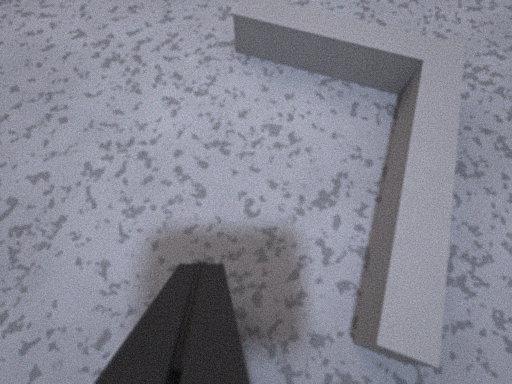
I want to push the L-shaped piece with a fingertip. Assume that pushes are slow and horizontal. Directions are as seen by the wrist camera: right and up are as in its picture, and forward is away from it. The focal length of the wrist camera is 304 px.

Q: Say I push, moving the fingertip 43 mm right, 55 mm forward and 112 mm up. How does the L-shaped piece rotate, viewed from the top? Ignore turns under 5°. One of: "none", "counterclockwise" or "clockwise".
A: clockwise
